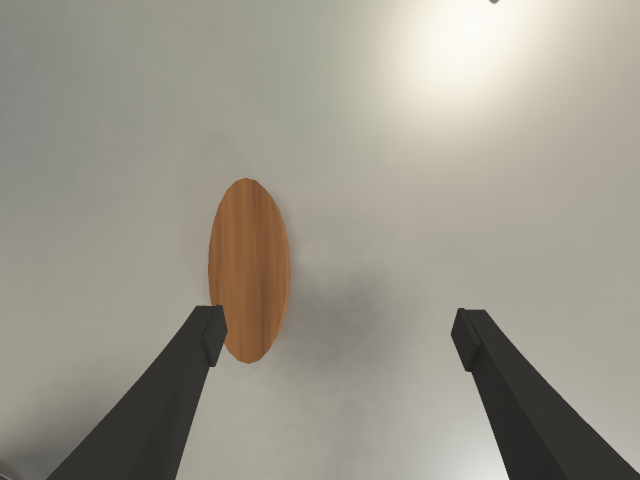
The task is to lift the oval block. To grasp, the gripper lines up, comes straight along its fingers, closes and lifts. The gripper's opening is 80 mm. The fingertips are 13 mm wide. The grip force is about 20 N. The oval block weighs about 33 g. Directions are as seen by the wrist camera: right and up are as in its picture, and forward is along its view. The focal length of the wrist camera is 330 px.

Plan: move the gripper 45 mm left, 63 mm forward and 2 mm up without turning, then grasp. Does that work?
Yes.
